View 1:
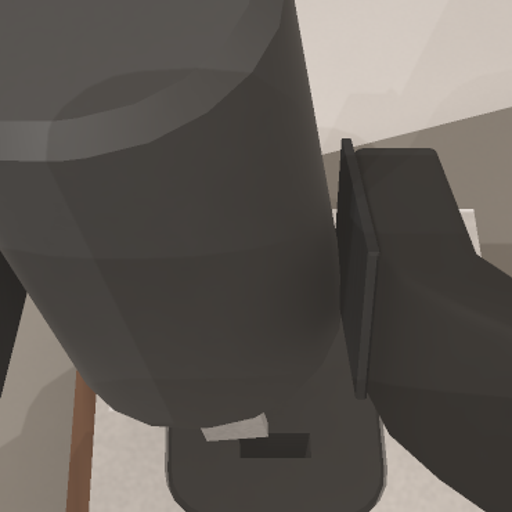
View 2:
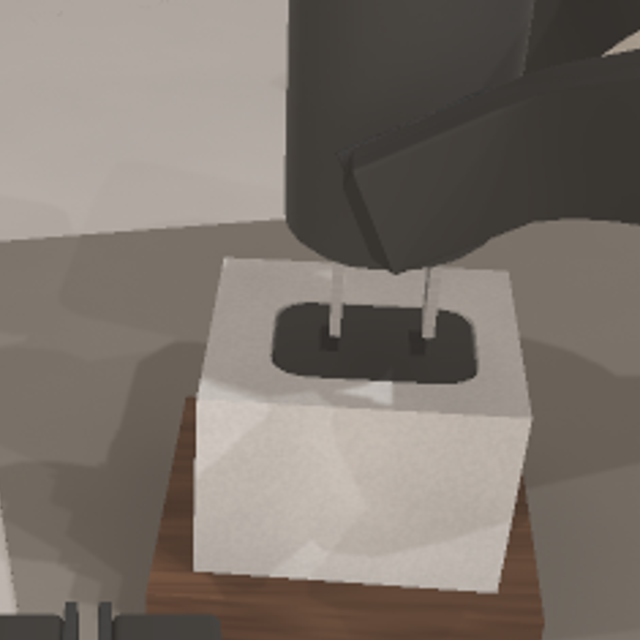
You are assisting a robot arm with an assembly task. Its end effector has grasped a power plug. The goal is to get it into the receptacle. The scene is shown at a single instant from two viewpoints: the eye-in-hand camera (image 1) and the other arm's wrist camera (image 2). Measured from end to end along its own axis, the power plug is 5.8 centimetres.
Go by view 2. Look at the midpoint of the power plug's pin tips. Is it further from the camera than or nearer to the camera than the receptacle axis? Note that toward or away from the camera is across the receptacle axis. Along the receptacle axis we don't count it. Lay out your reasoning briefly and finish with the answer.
View 2: leading end at (381, 324), receptacle at (374, 340)
View 1: leading end at (237, 376), receptacle at (273, 389)
Let g be the gap along the axis, d the offset away from view 2's camera, and s the offset to the right in view 2
s ≈ 0.7 mm
In view 2 it looks 2.2 mm out along the axis: 0.89 g + 0.46 d = 2.2
In view 1 it looks -3.9 mm across the axis (right is positive): 1.0 d + 0.09 s = -3.9
Solving: g = 4.5 mm, d = -4.0 mm
Answer: Nearer

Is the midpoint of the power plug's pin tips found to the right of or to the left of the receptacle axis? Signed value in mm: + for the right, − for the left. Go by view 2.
+0.7

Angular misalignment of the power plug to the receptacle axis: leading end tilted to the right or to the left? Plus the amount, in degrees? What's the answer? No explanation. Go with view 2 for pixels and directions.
1 deg right

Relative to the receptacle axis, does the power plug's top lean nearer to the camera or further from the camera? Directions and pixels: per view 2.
Nearer
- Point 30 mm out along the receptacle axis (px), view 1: (289, 249)
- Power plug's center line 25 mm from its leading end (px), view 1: (189, 251)
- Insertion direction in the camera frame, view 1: [0.00, 0.57, 0.82]
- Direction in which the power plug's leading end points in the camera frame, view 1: [0.19, 0.58, 0.79]
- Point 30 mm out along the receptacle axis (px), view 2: (397, 130)
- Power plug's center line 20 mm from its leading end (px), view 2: (392, 198)
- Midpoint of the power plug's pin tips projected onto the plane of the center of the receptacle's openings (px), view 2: (377, 354)
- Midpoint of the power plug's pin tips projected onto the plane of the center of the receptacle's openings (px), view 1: (236, 394)
